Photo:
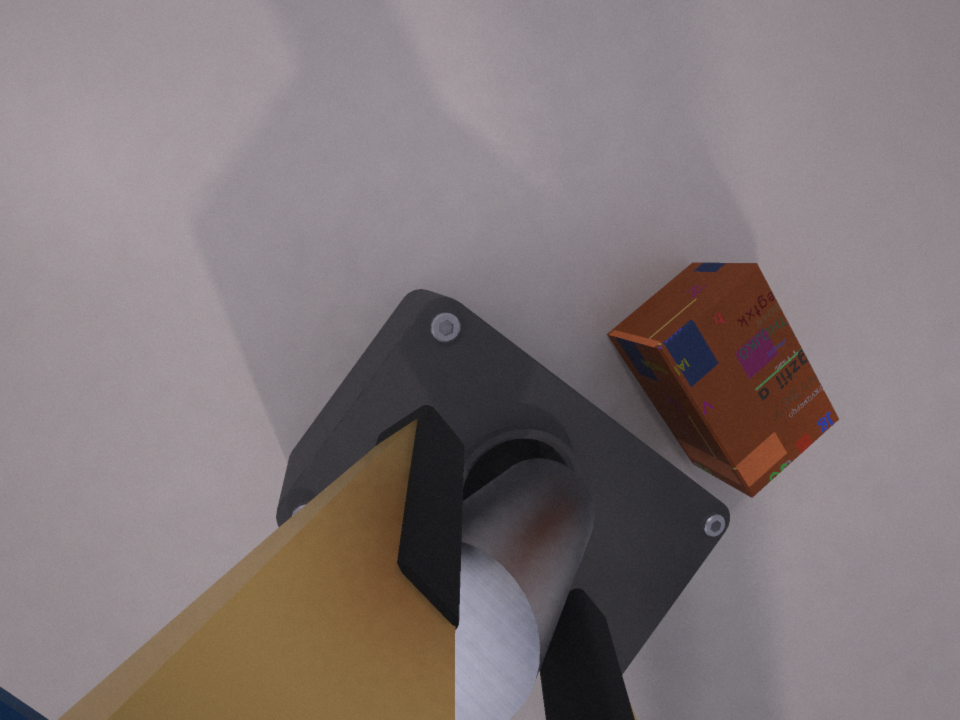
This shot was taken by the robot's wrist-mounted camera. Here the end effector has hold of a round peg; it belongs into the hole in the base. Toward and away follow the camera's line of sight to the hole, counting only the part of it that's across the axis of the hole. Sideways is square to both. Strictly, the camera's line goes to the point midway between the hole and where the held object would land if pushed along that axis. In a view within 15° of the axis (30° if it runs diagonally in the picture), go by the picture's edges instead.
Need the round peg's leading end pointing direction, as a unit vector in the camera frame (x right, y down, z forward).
[0.31, 0.01, 0.95]
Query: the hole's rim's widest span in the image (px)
117
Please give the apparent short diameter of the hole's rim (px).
102
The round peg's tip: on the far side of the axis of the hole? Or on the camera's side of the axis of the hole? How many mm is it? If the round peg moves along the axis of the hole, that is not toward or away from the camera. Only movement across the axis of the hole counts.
1.9 mm to the far side
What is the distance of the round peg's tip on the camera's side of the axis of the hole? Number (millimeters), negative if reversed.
-1.9
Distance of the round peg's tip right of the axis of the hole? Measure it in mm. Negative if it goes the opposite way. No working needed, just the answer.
1.5
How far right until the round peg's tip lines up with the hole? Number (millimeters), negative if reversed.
-1.5
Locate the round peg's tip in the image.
(541, 510)
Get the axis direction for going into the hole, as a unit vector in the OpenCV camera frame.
[-0.26, -0.18, 0.95]
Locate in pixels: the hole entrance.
(519, 495)
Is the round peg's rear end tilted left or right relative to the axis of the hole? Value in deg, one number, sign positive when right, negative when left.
-19
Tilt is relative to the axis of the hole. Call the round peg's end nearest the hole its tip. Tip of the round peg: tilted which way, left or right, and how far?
19° to the right
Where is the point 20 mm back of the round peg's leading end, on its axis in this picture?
(515, 543)
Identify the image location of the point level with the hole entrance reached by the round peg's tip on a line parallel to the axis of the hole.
(530, 497)
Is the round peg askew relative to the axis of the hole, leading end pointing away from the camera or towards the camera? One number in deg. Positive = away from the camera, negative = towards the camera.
30
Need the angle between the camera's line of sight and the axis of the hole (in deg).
31
